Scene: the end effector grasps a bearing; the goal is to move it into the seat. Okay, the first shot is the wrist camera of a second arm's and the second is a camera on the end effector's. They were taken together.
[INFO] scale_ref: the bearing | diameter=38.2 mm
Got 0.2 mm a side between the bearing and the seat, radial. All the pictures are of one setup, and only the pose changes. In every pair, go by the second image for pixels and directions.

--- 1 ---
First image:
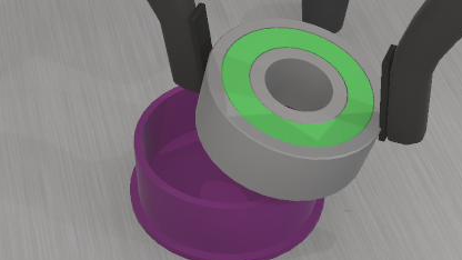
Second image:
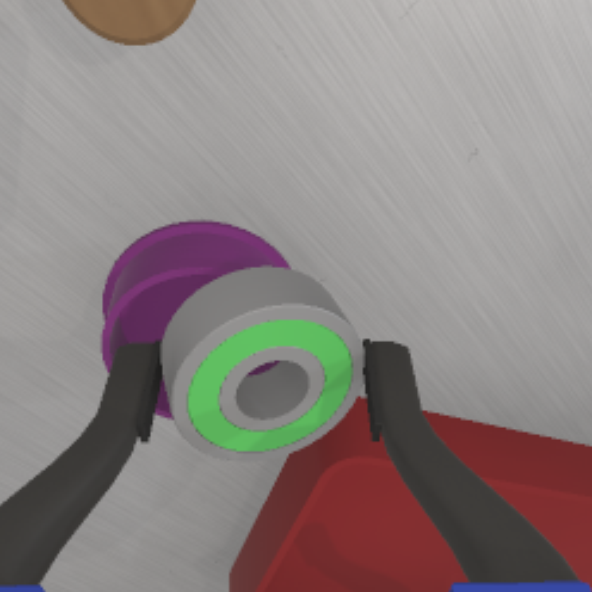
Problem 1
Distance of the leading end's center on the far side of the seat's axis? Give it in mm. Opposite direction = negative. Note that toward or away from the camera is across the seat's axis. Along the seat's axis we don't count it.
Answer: -4.2
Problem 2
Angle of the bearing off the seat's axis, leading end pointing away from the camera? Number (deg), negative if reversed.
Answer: 0
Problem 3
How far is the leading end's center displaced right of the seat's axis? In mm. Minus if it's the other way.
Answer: 10.7
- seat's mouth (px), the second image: (203, 353)
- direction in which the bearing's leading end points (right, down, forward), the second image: [-0.31, -0.58, 0.75]
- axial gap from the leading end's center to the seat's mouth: 4.2 mm

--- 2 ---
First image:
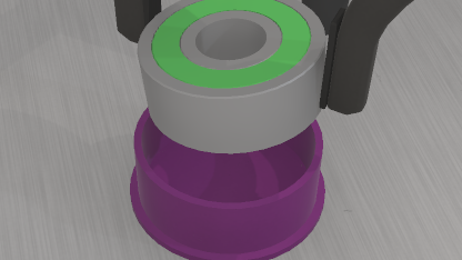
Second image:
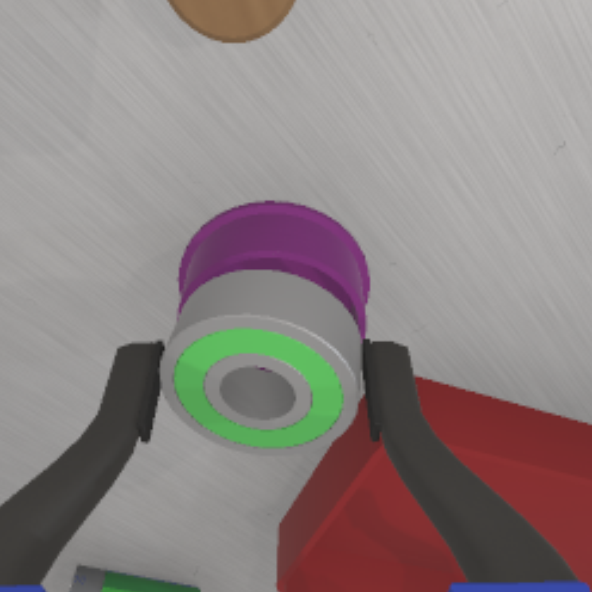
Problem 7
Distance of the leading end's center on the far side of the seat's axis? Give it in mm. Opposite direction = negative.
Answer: -3.8
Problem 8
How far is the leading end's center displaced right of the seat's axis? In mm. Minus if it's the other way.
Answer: -0.4
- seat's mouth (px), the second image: (272, 330)
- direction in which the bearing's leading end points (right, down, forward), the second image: [0.12, -0.66, 0.74]
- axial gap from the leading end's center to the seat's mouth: 9.4 mm
